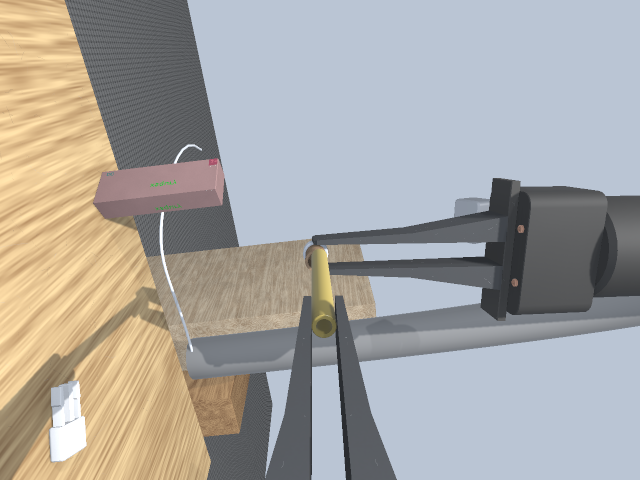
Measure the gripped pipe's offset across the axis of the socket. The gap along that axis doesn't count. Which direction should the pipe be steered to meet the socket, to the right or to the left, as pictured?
It should be steered to the left.

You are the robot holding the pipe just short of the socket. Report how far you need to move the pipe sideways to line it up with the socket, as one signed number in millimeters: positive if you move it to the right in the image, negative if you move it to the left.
-2.0 mm

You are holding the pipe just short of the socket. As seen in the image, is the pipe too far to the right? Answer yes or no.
Yes

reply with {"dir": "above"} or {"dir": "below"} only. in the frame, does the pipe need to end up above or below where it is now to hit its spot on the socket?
{"dir": "below"}
